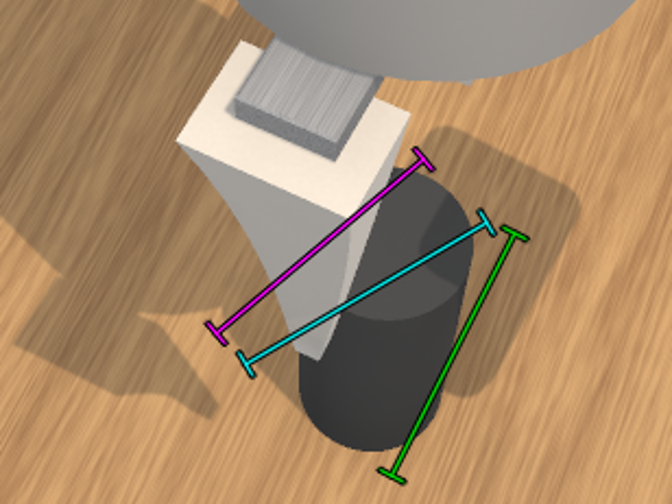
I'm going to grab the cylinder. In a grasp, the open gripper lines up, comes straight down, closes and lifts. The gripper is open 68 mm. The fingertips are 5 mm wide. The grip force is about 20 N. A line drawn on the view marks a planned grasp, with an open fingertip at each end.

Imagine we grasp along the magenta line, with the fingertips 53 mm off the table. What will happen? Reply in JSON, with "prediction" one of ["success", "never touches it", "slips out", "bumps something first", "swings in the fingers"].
{"prediction": "slips out"}
